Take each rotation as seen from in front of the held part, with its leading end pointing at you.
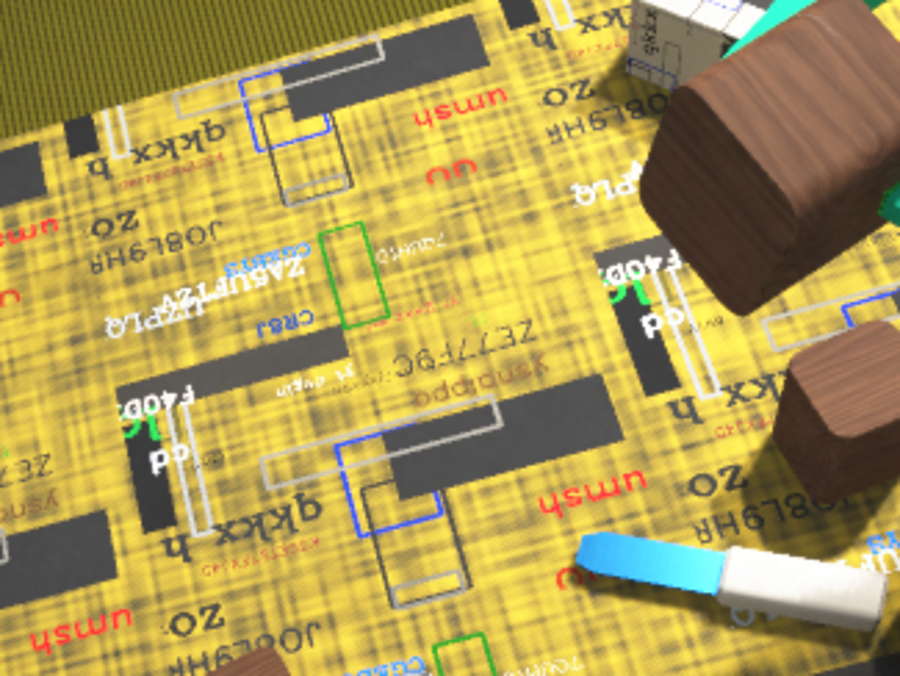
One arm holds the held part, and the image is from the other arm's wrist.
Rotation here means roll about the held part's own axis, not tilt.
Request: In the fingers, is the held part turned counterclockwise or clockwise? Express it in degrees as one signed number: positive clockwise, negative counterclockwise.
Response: 12.8
